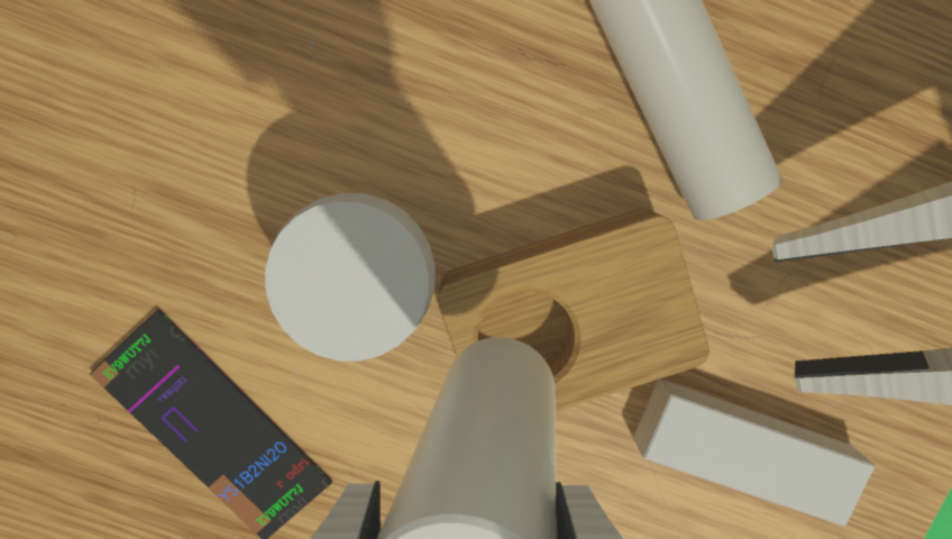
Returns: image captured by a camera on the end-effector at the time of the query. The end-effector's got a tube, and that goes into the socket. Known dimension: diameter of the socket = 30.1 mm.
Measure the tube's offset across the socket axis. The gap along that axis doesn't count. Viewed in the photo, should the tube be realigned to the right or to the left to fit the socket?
Right
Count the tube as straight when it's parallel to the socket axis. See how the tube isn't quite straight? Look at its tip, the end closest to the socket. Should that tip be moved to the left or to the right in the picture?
Left
